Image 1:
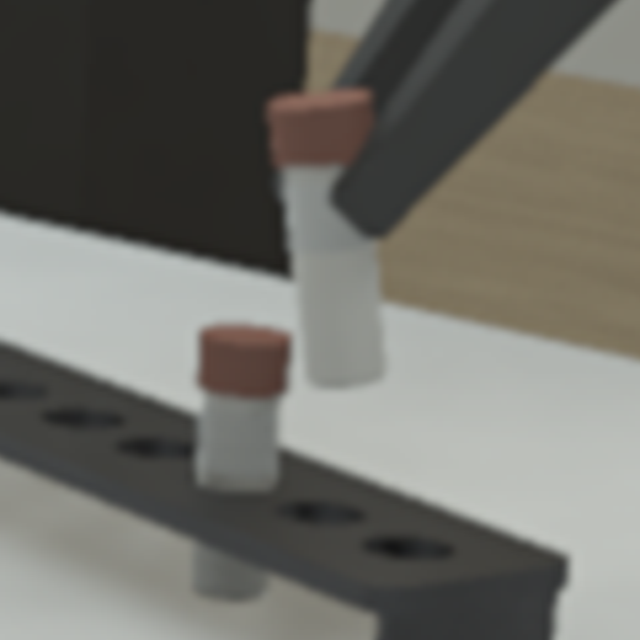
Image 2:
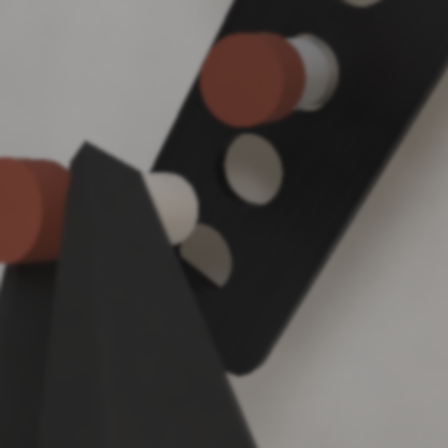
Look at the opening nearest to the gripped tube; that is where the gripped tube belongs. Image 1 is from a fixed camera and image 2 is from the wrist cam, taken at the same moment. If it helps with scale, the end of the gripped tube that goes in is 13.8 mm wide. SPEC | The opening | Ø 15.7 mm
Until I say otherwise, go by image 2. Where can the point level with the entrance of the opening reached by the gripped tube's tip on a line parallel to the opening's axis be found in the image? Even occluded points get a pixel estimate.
(230, 190)

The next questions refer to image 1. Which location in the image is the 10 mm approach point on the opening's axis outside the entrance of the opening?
(324, 455)

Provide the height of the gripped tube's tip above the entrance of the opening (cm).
2.44 cm

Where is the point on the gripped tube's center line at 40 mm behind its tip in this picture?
(323, 138)

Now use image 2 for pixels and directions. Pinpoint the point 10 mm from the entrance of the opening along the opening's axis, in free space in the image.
(224, 177)

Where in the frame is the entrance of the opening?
(247, 170)

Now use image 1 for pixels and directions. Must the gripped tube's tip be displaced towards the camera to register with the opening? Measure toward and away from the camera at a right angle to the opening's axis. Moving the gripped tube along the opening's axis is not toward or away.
No

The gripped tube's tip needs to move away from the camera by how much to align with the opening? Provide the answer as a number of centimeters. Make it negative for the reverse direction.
0.55

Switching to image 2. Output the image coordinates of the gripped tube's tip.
(170, 209)

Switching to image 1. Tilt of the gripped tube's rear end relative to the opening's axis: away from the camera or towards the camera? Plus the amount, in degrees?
Away, 0.7°

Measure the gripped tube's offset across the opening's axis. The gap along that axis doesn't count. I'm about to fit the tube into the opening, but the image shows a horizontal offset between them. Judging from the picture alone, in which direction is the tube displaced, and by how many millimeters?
Right, 2.7 mm.

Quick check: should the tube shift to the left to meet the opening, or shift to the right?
It should shift to the left.

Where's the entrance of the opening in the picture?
(319, 513)

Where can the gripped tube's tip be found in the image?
(346, 380)

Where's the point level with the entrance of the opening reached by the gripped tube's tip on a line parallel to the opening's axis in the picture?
(335, 522)

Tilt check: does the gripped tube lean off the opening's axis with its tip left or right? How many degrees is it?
Right, 9.7°

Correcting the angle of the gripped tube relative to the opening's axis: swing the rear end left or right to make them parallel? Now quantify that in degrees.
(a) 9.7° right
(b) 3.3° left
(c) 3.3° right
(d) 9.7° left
a

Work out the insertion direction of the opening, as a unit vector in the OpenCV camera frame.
[-0.06, 0.92, 0.38]

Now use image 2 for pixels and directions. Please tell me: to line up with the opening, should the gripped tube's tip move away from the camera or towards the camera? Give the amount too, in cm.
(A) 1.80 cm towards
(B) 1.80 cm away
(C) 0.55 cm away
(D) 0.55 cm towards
D

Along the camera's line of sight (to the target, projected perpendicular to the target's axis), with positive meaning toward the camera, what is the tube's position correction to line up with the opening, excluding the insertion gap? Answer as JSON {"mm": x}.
{"mm": 5.5}

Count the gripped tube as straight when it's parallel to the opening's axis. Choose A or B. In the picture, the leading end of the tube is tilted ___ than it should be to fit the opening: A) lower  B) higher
A

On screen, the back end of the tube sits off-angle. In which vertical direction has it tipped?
Up
